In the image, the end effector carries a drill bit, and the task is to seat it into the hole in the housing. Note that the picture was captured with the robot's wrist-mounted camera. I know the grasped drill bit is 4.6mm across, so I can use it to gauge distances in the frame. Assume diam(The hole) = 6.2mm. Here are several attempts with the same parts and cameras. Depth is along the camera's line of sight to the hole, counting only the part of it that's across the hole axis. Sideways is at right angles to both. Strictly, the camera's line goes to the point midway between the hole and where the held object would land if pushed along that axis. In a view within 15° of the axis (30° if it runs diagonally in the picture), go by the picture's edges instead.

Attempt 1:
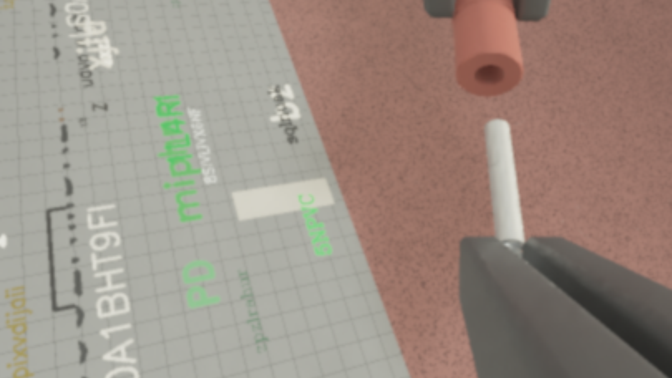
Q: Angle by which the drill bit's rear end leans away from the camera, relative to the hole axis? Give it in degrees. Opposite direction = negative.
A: 0
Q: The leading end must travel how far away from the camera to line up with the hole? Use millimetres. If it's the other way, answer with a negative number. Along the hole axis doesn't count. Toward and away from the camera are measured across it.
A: 0

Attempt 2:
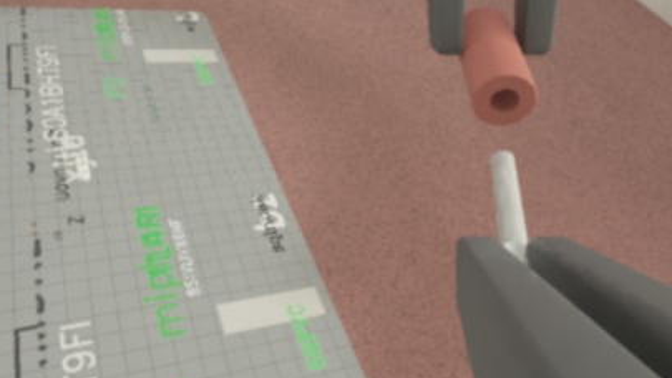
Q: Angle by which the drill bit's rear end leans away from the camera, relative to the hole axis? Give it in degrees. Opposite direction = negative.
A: -8
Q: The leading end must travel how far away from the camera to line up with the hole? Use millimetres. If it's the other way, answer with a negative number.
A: -5

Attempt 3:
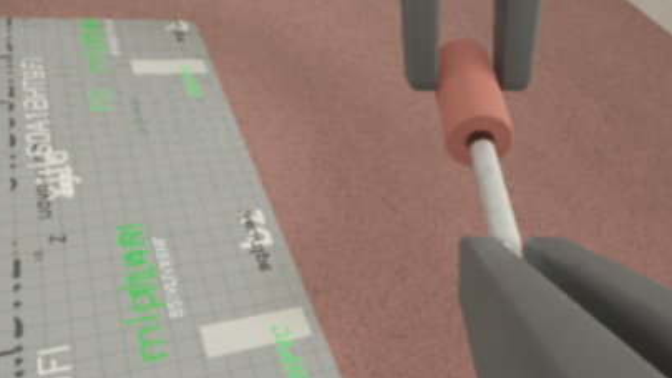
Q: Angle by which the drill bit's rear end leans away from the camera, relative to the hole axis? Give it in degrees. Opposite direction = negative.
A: 0
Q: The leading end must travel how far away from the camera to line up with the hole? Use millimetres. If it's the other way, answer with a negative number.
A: 0

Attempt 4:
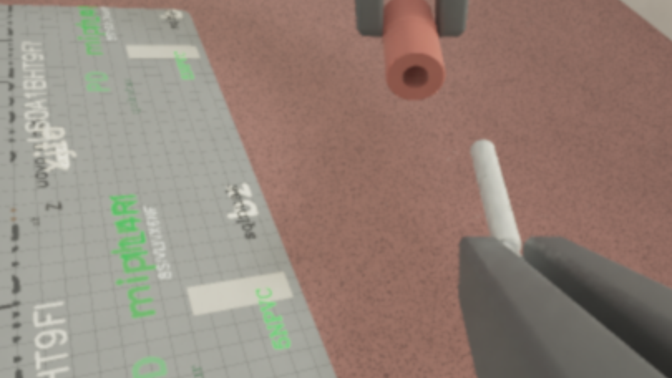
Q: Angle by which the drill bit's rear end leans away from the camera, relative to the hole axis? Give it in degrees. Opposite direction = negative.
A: 0
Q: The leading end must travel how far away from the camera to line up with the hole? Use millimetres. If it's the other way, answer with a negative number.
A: -3
